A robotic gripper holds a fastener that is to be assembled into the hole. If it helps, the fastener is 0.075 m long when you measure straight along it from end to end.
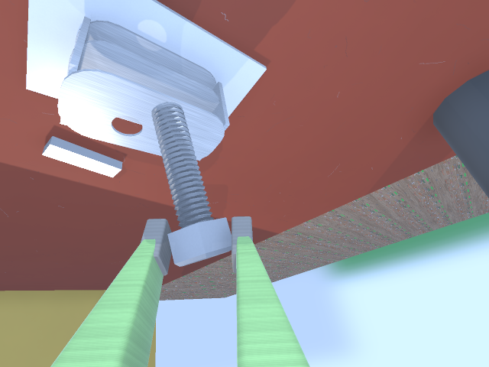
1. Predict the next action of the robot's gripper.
Swing the fastener's tail end 13 degrees left and 12 degrees toward the camera, pivoting on its tip. Shift the fastener 1.96 cm left and 2.54 cm away from the camera. Then push it straight in.
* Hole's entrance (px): (127, 126)
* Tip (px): (167, 111)
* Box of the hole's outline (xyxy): [111, 115, 142, 136]
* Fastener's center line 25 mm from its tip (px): (178, 155)
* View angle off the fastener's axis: 56 degrees
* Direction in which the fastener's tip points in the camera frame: [-0.30, -0.92, 0.25]
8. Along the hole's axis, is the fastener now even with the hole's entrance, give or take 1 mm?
No
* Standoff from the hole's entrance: 1.06 cm
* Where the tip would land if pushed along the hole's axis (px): (166, 97)
